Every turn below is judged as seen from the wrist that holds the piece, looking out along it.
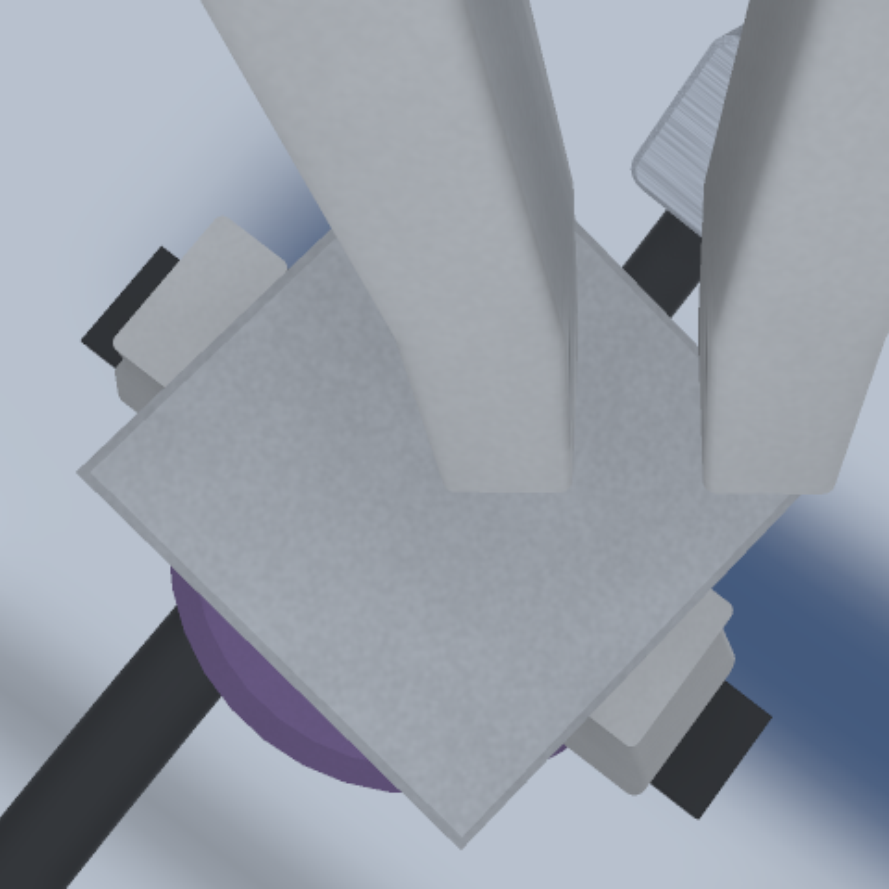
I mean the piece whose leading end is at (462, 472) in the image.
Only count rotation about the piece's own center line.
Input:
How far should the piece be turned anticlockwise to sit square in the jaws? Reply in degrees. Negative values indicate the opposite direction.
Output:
-7
